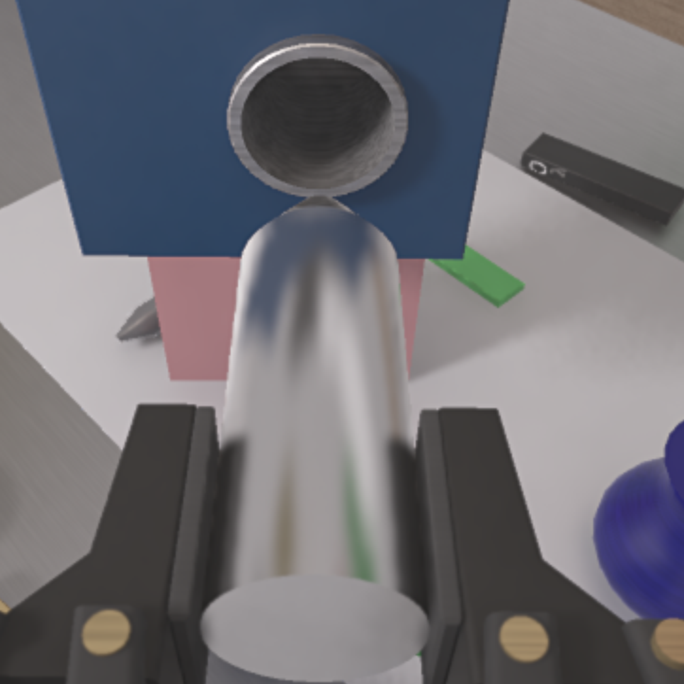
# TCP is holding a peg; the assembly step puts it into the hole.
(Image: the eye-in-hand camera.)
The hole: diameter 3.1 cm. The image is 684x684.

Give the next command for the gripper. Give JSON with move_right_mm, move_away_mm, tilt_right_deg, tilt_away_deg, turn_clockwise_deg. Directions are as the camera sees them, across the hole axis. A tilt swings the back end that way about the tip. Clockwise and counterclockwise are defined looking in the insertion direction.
{"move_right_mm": -0.5, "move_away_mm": 1.9, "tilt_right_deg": 0, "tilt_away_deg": 3, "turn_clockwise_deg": 0}
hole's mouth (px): (317, 127)
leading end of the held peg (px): (319, 215)
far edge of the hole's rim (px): (317, 189)
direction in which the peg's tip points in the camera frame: [0.01, -0.71, 0.70]
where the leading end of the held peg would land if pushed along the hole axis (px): (320, 119)
